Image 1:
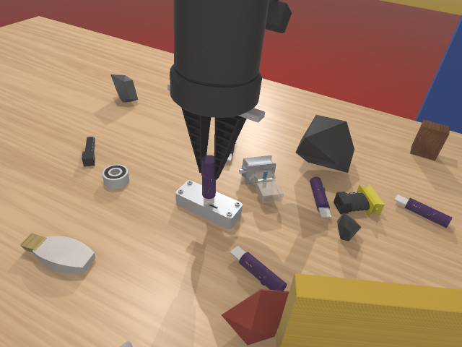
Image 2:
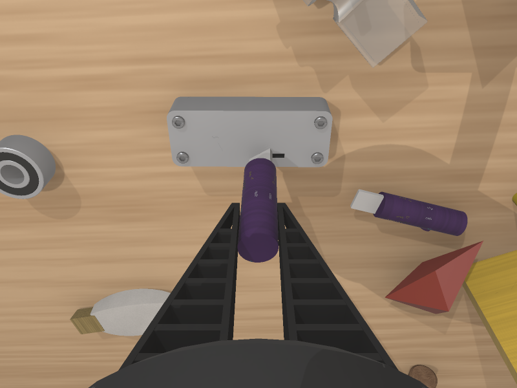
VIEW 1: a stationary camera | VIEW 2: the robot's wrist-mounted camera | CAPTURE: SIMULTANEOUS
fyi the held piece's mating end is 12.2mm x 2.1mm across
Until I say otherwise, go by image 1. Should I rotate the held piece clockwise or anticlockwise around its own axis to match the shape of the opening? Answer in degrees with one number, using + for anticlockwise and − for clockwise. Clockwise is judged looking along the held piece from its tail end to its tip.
-31
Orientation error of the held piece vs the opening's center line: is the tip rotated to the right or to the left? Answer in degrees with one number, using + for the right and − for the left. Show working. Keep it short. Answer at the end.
Tip at x=208, y=203
50 mm back along its center line: x=209, y=170
If it were straight, that would be at x=210, y=170
The difference has a component of 1.3 px to the left
At about 0.94 px/mm, that's 1.3 / 0.94 = 1.4 mm
Its tail end leans asin(1.4 / 50) = 2° that way, so its tip points to the right
Final answer: 2
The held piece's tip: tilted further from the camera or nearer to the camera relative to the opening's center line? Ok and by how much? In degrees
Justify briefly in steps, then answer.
Tip at x=208, y=203
50 mm back along its center line: x=209, y=170
If it were straight, that would be at x=210, y=170
The difference has a component of 0.8 px nearer to the camera
At about 0.59 px/mm, that's 0.8 / 0.59 = 1.4 mm
Its tail end leans asin(1.4 / 50) = 2° that way, so its tip points further from the camera
Final answer: Further, 2 degrees
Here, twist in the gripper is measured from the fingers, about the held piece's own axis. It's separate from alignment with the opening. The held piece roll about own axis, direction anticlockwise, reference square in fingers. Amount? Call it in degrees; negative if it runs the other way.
32
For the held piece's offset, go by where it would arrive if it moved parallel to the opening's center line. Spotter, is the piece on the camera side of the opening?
No
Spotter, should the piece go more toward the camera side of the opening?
Yes
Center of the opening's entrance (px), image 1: x=212, y=206
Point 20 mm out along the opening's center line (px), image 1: x=213, y=193
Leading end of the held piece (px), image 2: x=260, y=155
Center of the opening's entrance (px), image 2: x=271, y=155
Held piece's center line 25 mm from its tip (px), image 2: x=259, y=183
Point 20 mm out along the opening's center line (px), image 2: x=272, y=176
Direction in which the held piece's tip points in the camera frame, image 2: [0.02, -0.59, 0.81]
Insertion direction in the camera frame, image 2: [0.01, -0.56, 0.83]
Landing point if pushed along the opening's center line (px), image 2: x=260, y=154
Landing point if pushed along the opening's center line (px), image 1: x=208, y=204
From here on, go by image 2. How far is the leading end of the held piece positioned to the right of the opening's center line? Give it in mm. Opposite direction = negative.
-5.5
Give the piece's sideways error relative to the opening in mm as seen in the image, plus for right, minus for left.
-5.5 mm
